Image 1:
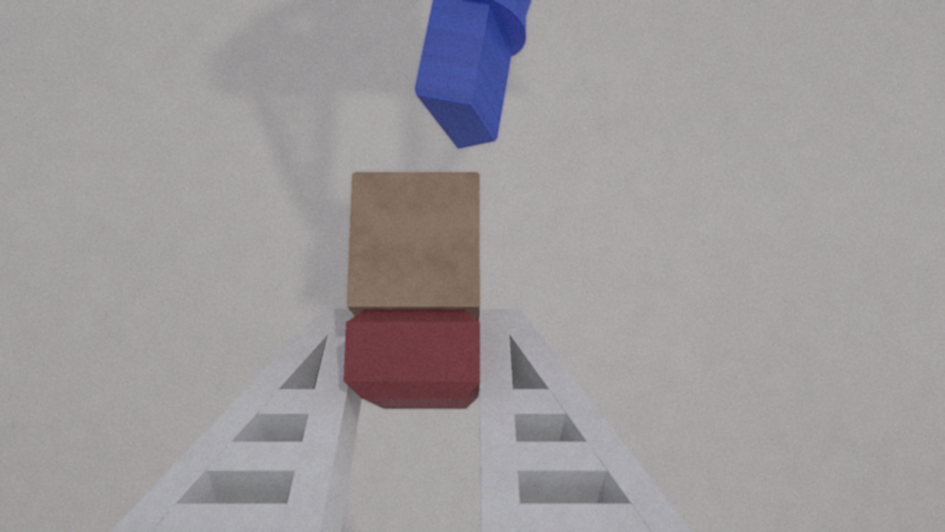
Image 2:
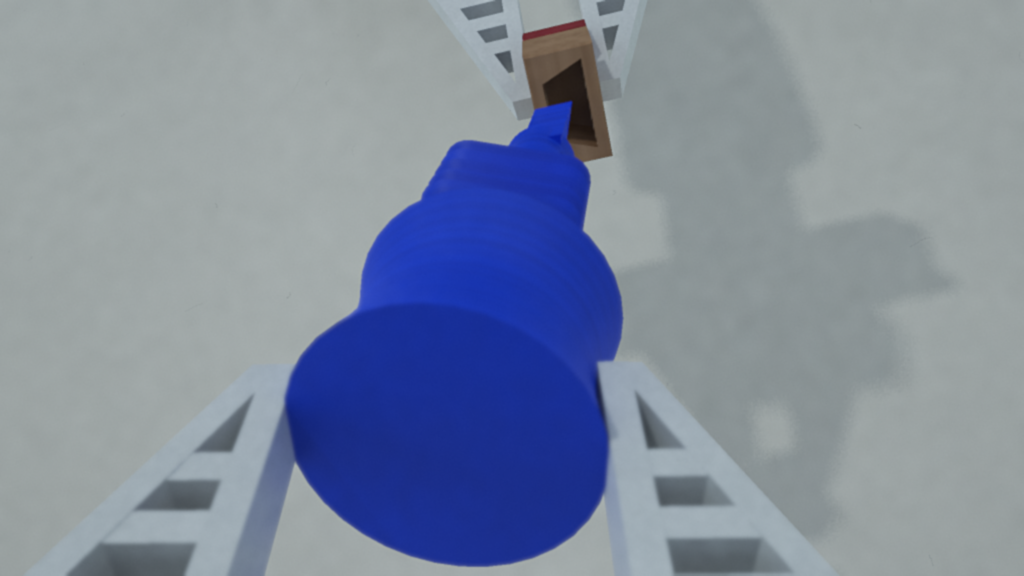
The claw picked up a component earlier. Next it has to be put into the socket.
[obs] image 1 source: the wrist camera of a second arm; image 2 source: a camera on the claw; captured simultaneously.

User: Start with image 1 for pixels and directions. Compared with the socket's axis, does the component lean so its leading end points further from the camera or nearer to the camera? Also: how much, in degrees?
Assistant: Nearer, 1°

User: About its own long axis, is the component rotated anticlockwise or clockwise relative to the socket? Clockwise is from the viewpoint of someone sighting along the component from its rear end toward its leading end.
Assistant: Clockwise

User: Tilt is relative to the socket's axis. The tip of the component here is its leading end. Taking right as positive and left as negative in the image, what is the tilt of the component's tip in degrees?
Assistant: -9°

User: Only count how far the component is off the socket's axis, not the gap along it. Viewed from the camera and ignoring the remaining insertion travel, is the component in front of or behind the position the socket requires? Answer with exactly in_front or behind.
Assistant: behind

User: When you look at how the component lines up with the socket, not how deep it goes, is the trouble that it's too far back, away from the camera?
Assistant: Yes

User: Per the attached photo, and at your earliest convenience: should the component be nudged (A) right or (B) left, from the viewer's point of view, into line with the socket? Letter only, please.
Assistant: B

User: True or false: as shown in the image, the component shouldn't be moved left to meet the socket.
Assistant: False
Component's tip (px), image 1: [460, 124]
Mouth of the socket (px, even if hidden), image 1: [422, 205]
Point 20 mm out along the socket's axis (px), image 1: [425, 59]
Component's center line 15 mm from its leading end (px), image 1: [479, 23]
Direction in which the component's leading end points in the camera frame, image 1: [-0.16, 0.95, -0.26]
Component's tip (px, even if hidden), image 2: [549, 137]
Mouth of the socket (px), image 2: [569, 108]
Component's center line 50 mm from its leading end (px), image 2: [504, 269]
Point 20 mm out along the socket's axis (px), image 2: [574, 140]
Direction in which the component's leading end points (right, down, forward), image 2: [0.17, -0.53, 0.83]
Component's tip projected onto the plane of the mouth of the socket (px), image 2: [547, 119]
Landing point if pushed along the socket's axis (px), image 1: [460, 208]

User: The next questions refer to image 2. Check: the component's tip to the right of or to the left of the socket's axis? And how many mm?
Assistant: Left, 4.5 mm

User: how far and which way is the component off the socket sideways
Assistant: 4.5 mm left
